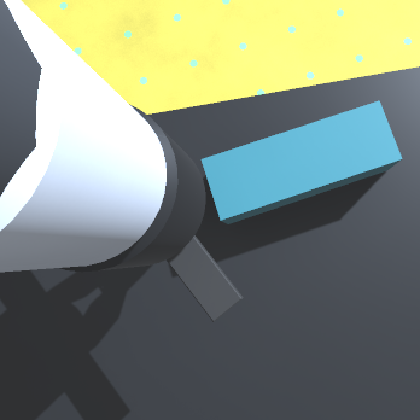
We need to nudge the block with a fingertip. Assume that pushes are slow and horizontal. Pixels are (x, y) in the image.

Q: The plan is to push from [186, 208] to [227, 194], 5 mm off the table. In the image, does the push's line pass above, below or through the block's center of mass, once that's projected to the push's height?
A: Through it

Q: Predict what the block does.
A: It slides along with almost no turn.
